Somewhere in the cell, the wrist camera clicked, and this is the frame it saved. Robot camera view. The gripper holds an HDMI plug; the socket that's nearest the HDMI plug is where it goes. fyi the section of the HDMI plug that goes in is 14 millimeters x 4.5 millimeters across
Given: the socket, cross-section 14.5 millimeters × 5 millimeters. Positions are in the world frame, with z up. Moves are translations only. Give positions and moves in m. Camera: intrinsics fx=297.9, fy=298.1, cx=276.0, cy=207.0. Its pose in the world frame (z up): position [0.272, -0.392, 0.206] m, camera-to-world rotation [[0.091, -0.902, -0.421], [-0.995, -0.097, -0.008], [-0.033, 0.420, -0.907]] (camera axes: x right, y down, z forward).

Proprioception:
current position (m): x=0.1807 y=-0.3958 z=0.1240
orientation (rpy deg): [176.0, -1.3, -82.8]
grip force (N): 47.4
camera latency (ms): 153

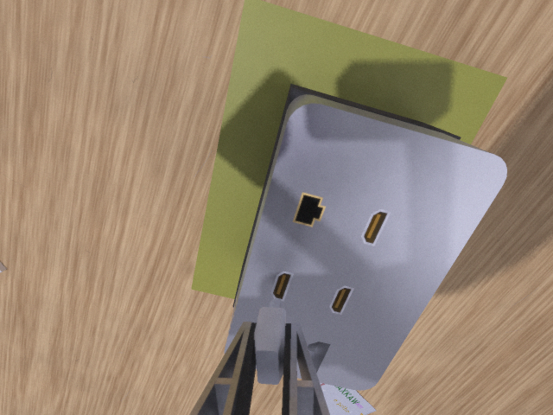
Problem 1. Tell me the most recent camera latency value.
153 ms
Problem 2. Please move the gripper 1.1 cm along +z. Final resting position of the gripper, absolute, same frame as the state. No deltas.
x=0.1807 y=-0.3958 z=0.1350
